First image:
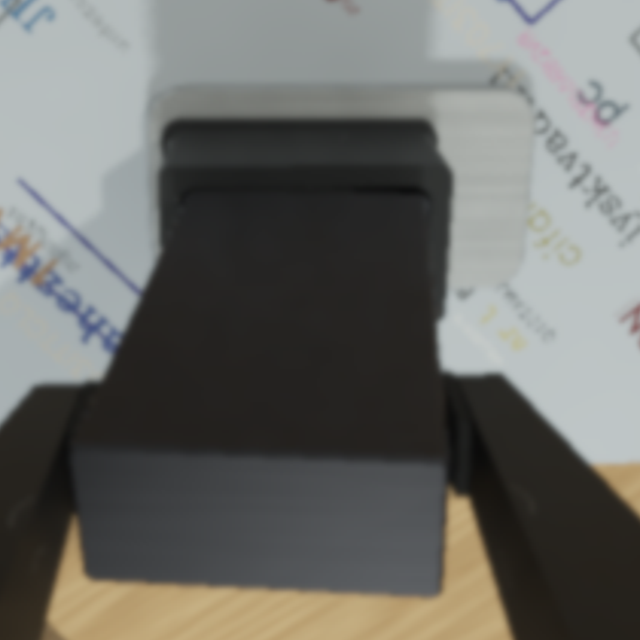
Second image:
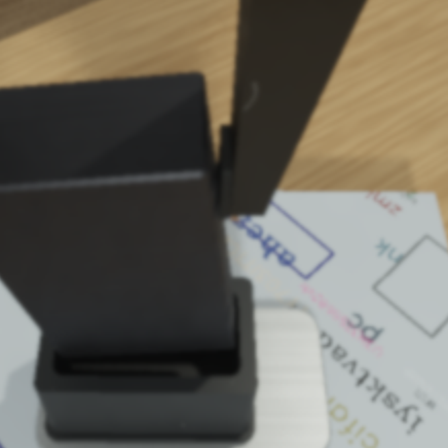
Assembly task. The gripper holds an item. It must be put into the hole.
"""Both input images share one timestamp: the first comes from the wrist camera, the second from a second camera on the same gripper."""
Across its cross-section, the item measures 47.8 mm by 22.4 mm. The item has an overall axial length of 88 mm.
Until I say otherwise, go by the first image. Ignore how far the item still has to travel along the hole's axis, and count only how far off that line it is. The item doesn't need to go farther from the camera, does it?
Yes, it does.

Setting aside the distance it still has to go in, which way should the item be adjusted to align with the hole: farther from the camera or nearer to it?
Farther

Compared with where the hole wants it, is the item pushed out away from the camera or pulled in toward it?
Pulled in

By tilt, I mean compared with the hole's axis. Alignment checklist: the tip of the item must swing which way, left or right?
left

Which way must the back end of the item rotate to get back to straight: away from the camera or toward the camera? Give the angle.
Toward the camera, 4°

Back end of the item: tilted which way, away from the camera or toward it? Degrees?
Away from the camera, 4°
